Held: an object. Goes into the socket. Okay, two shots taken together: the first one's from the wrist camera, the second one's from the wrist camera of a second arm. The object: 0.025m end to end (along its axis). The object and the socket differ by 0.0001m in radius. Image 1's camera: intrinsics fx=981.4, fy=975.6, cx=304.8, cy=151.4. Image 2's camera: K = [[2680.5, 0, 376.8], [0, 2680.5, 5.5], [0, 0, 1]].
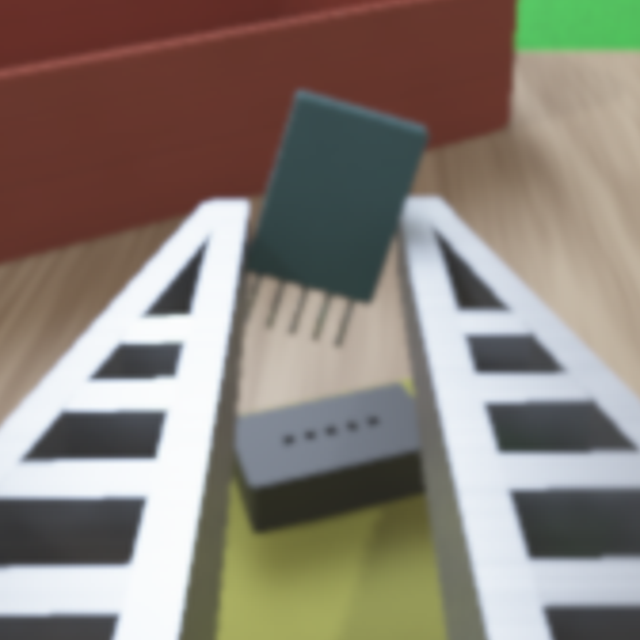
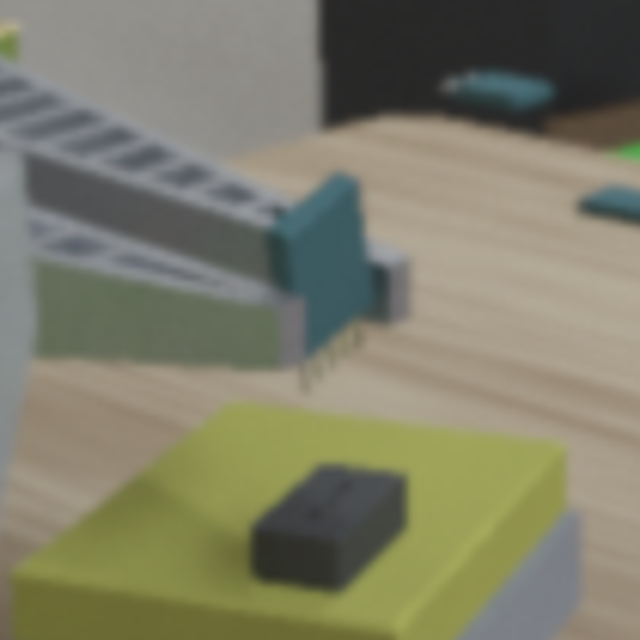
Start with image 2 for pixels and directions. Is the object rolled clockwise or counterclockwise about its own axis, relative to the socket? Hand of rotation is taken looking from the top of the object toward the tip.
clockwise
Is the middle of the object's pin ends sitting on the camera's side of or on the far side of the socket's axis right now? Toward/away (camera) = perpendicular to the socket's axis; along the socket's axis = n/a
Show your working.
Image 2: tip at (332, 367), socket at (330, 499)
Image 1: tip at (291, 333), socket at (331, 430)
Let g be the gap along the axis, d the offset away from image 2's camera, and s the offset to the right in image 2
s ≈ 0.8 mm
In image 2 it looks 15.8 mm out along the axis: 0.93 g + 0.38 d = 15.8
In image 1 it looks -4.0 mm across the axis (right is positive): -0.75 d - 0.66 s = -4.0
Solving: g = 15.1 mm, d = 4.6 mm
=> far side
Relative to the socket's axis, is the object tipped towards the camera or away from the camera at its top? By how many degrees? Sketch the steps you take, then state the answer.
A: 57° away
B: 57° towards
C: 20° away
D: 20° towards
If it were straight, the object would be seen about 70° from end-on
It's seen about 50° from end-on
Its top leans 70 - 50 = 20° towards the camera, so its tip points away from the camera
=> D
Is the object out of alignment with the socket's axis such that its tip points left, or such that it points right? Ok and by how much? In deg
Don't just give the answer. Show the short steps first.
Tip at (332, 367)
20 mm back along its center line: (316, 237)
If it were straight, that would be at (328, 210)
The difference has a component of 12.6 px left
At about 8.37 px/mm, that's 12.6 / 8.37 = 1.5 mm
Its top leans asin(1.5 / 20) = 4° that way, so its tip points right
=> right, 4°
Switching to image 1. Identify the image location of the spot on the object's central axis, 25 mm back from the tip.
(362, 114)
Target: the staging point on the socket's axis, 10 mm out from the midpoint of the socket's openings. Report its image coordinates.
(330, 358)
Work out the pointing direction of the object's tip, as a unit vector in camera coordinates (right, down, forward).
[-0.29, 0.93, 0.23]
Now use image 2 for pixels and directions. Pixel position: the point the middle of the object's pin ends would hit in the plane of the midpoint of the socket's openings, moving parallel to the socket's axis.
(336, 484)
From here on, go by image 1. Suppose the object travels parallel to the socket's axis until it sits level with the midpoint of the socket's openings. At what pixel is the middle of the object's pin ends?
(296, 445)
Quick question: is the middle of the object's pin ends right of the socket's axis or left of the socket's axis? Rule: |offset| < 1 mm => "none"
left
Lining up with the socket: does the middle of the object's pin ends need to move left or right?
right
